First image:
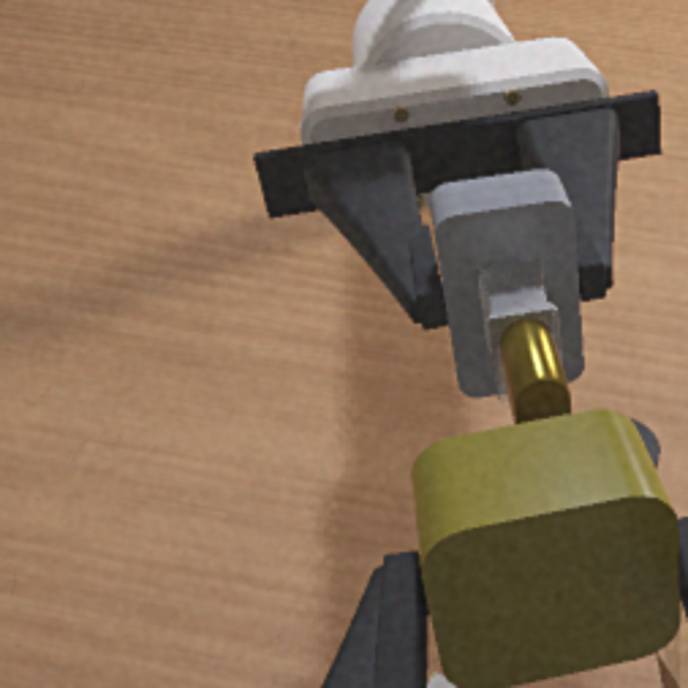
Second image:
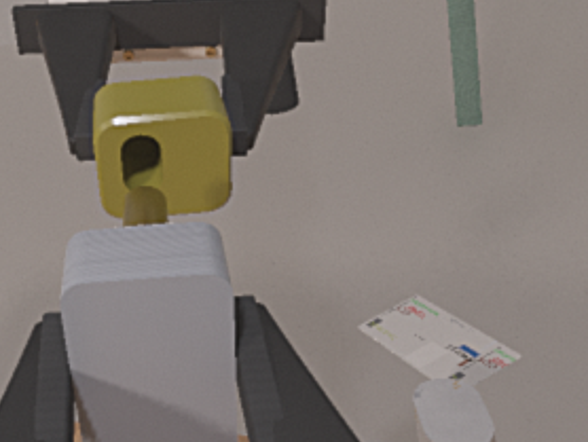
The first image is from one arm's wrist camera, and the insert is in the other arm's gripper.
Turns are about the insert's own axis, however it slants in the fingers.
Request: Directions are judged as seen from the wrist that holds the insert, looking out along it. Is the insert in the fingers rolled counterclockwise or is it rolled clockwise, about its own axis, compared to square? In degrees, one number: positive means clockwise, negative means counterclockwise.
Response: -0.3
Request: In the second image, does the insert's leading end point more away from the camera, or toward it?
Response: away
